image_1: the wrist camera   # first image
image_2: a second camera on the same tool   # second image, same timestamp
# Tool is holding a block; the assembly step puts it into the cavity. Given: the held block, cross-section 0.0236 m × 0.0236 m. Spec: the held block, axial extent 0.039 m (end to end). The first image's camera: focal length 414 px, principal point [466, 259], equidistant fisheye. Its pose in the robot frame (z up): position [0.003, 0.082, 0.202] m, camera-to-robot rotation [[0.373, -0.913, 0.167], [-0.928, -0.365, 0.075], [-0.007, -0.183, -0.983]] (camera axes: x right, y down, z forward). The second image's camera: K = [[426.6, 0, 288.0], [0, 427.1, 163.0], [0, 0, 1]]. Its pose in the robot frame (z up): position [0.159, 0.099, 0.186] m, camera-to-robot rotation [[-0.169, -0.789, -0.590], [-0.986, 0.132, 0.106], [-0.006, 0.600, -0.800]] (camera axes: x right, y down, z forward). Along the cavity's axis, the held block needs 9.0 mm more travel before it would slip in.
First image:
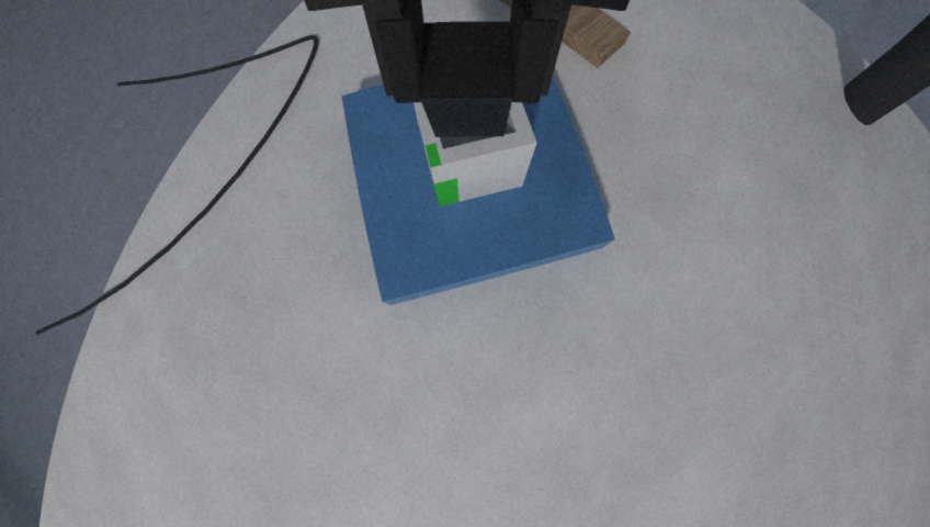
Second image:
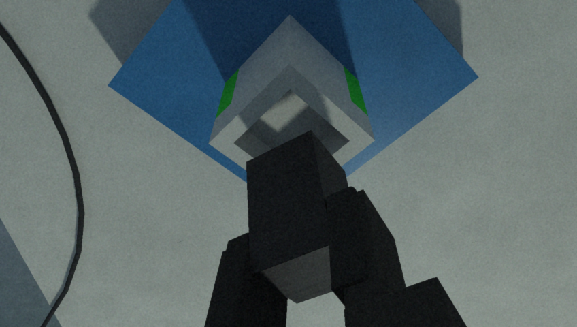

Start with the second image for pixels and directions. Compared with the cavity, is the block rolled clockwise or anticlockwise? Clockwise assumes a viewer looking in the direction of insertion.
clockwise
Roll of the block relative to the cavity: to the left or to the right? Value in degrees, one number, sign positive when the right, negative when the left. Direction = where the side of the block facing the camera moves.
15
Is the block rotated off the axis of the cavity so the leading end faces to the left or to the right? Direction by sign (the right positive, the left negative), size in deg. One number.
-6
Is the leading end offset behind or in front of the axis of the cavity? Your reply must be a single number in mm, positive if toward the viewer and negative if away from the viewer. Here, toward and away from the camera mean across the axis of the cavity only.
-3.5
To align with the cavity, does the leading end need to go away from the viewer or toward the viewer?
toward
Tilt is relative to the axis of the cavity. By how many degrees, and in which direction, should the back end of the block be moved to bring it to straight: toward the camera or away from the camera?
12°, toward the camera
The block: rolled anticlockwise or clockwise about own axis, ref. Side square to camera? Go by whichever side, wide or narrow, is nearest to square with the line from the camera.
anticlockwise
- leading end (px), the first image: [469, 105]
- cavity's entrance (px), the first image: [470, 109]
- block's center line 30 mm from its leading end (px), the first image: [467, 71]
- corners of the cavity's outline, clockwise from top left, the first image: [426, 88], [495, 73], [516, 132], [442, 149]
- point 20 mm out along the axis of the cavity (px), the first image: [470, 78]
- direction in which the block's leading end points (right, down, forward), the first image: [0.03, -0.04, 1.00]
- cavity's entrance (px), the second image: [291, 141]
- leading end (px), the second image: [296, 166]
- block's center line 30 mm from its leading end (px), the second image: [308, 246]
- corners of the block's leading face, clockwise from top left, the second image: [246, 161], [311, 129], [344, 170], [284, 197]
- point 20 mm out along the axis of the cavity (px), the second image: [291, 179]
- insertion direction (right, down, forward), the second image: [0.01, -0.60, 0.80]
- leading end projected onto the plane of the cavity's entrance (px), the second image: [296, 150]
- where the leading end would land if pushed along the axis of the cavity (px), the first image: [469, 117]
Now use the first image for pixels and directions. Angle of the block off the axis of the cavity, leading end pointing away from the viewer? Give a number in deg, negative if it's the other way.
13
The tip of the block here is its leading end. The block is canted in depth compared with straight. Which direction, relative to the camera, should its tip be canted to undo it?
Toward the camera
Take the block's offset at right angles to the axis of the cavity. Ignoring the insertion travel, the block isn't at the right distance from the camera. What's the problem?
It's too close to the camera.
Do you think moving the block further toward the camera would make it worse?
Yes
